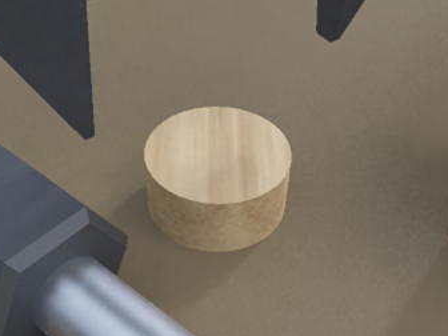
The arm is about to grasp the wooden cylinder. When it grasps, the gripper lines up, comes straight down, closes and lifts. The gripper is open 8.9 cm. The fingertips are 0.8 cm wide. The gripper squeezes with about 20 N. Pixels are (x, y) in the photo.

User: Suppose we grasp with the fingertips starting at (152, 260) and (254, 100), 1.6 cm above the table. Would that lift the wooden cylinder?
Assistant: Yes
